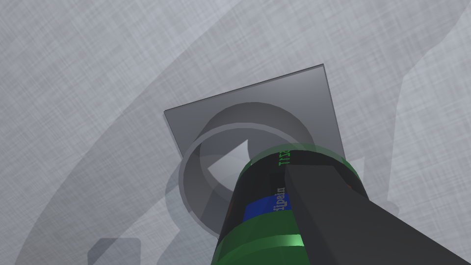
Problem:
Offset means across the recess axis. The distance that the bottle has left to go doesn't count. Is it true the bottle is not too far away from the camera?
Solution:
Yes

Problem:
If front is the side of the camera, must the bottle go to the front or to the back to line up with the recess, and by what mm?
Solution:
To the back, 1.4 mm.

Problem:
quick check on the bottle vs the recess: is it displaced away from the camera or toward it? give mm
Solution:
toward the camera, 1.4 mm

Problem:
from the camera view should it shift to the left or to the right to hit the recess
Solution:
to the left
